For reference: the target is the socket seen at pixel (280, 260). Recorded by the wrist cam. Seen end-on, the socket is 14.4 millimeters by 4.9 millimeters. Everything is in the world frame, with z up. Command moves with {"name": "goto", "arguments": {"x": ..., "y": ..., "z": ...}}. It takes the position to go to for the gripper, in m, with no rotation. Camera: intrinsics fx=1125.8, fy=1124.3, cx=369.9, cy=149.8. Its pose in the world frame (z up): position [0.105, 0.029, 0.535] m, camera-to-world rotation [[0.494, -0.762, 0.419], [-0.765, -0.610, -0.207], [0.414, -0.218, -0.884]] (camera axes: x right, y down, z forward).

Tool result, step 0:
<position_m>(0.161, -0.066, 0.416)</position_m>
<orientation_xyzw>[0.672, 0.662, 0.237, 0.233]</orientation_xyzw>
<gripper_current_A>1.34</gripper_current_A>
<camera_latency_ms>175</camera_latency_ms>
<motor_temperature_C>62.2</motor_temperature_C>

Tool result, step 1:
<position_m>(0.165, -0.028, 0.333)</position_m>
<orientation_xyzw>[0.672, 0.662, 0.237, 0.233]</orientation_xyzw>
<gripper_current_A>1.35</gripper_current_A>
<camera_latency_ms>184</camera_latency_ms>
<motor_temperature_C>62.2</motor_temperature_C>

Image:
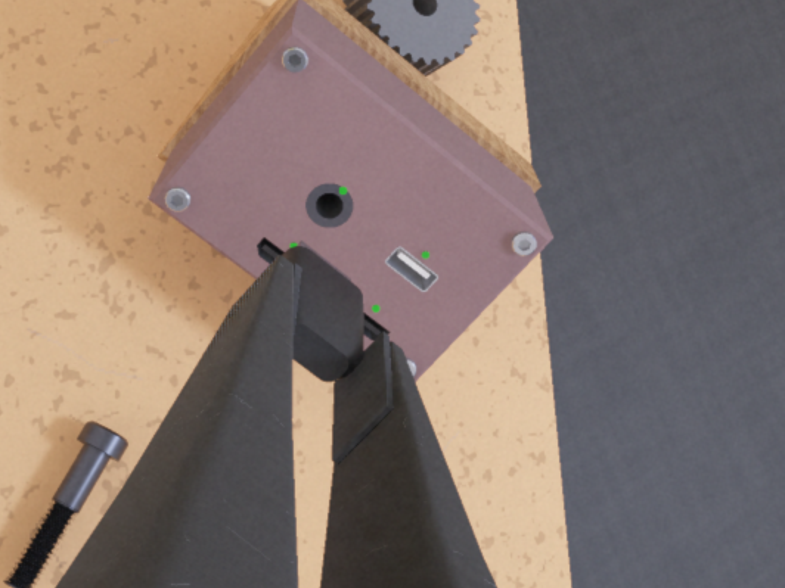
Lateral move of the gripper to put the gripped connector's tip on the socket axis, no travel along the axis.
{"name": "goto", "arguments": {"x": 0.151, "y": -0.028, "z": 0.322}}

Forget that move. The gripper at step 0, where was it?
(0.161, -0.066, 0.416)
